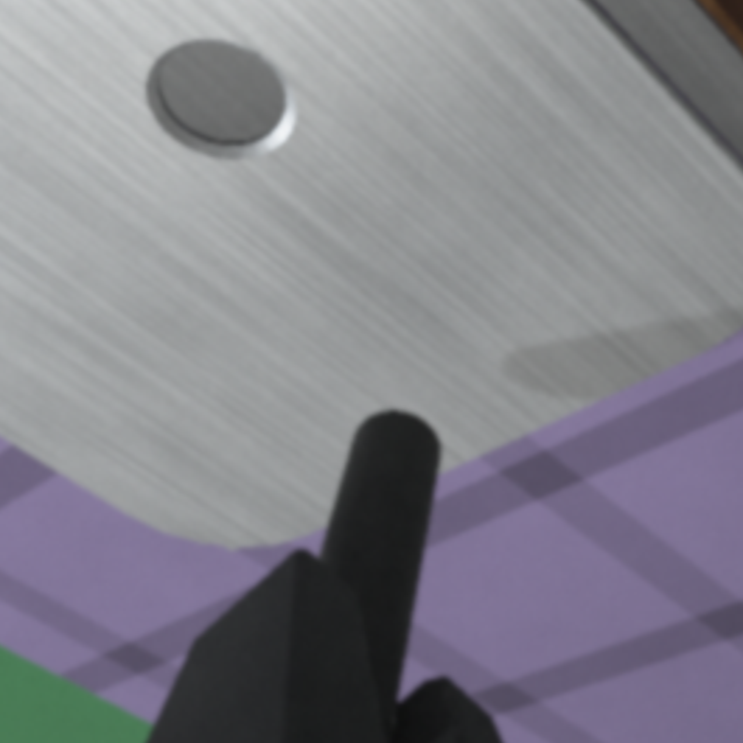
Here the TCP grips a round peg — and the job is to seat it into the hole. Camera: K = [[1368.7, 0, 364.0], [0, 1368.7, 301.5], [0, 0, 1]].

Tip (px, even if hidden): (397, 444)
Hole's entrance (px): (220, 101)
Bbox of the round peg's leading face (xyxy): [362, 413, 433, 475]
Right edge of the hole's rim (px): (284, 114)
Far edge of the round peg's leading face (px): (389, 473)
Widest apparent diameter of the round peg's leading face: 72 px
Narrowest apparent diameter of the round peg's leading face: 61 px
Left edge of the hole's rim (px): (156, 88)
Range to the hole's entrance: 13.0 cm
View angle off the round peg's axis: 32.4 degrees
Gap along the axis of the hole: 9.0 mm
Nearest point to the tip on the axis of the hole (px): (201, 165)
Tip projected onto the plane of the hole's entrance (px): (405, 380)
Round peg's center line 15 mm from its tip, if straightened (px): (383, 563)
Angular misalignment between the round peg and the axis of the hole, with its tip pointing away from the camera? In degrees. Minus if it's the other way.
20.3
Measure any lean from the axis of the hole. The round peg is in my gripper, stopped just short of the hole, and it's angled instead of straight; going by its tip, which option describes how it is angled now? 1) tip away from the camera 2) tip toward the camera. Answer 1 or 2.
1
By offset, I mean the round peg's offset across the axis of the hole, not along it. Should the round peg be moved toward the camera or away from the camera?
toward the camera
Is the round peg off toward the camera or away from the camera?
away from the camera
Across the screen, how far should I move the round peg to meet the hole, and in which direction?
23.9 mm to the left
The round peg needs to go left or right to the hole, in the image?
Left
